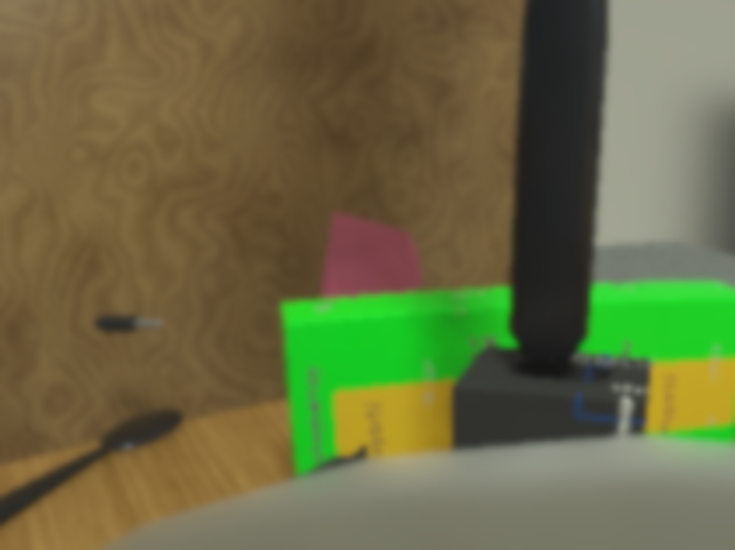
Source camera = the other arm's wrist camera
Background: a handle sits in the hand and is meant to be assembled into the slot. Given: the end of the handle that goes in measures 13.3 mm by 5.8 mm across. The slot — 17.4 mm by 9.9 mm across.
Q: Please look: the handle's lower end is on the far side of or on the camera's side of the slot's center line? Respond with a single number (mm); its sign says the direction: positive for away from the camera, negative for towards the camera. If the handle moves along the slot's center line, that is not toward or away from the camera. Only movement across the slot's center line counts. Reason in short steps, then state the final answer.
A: Bottom at (547, 356), slot at (558, 369)
Gap along the axis ≈ 2.1 mm
Pushed straight in, it lands at (546, 368)
Its miss has a component of 1.0 px away from the camera
Scale that way ≈ 1.88 px/mm
Offset = 1.0 / 1.88 = 0.5 mm
Answer: 0.5
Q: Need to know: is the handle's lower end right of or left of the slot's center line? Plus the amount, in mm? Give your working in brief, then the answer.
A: Bottom at (547, 356), slot at (558, 369)
Gap along the axis ≈ 2.1 mm
Pushed straight in, it lands at (546, 368)
Its miss has a component of 11.8 px left
Scale that way ≈ 6.11 px/mm
Offset = 11.8 / 6.11 = 1.9 mm
Answer: 1.9 mm left
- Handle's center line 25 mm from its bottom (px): (554, 203)
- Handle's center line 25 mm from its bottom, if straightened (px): (554, 203)
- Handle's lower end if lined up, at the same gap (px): (559, 357)
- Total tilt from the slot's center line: 0 deg
